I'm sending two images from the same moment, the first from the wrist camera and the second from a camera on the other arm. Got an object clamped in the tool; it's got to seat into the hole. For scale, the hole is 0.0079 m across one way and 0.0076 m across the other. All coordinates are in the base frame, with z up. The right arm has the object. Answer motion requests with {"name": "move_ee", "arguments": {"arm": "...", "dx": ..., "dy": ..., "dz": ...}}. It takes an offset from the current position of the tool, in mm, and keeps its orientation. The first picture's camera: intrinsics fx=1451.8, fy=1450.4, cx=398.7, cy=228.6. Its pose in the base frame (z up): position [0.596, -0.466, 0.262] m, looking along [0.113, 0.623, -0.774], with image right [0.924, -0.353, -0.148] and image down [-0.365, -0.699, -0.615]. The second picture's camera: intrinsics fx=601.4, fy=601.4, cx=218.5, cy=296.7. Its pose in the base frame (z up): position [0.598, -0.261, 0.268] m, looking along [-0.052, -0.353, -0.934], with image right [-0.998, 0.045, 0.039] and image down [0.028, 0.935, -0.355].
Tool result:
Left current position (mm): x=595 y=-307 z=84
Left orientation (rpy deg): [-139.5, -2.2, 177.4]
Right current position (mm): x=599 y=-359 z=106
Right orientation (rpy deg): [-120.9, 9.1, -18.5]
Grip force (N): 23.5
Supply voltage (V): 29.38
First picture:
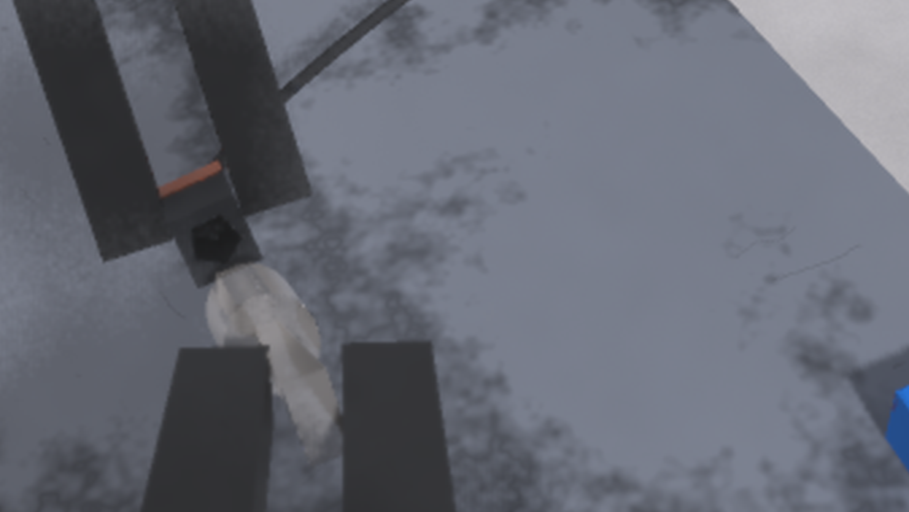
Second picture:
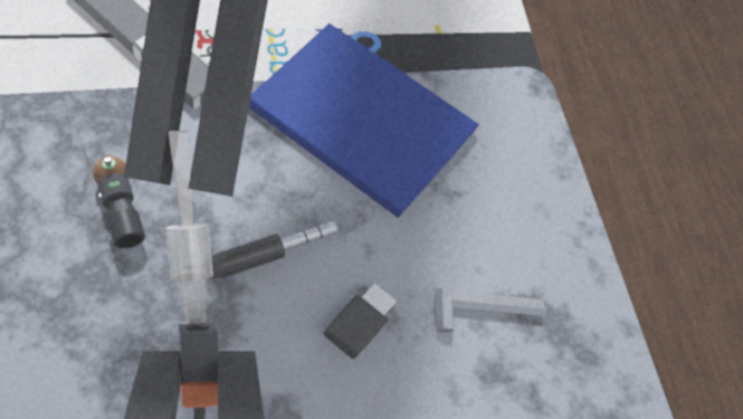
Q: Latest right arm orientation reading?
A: [-120.9, 9.1, -18.5]

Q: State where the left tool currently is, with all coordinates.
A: x=595 y=-307 z=84
